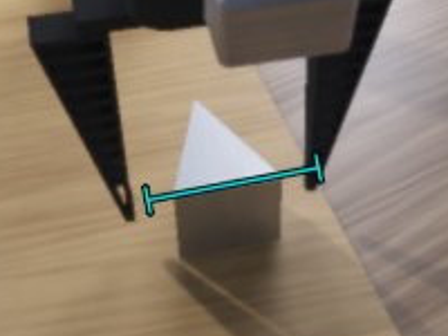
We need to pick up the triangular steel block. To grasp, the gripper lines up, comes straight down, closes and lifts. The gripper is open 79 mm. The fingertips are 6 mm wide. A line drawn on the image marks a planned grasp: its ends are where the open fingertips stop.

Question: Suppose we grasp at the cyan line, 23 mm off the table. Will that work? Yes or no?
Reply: Yes
